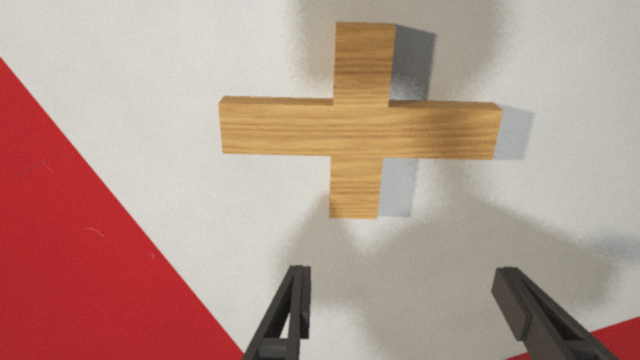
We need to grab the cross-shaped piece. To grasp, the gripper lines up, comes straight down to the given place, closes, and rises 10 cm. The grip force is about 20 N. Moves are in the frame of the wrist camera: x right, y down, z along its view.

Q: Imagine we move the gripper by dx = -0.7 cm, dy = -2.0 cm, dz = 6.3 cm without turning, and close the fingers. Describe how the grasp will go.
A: The fingers miss it, and close on air.

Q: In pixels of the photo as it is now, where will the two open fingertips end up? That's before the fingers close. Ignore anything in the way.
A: (297, 199) and (417, 200)

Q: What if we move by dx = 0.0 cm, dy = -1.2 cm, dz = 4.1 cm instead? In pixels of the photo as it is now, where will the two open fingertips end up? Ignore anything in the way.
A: (313, 222) and (449, 223)

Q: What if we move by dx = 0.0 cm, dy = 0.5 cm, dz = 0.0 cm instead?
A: (311, 296) and (492, 297)

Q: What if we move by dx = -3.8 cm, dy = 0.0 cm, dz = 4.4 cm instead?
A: (218, 251) and (351, 252)

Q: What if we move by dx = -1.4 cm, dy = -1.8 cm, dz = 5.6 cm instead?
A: (281, 205) and (406, 206)

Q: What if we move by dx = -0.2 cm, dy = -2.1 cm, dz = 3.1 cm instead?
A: (307, 201) and (452, 202)

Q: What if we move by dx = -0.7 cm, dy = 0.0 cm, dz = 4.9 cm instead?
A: (296, 250) and (426, 250)

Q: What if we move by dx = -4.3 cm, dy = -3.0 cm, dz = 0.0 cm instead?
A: (164, 174) and (345, 174)

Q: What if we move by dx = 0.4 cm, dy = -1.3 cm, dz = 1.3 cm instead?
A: (323, 227) and (487, 228)
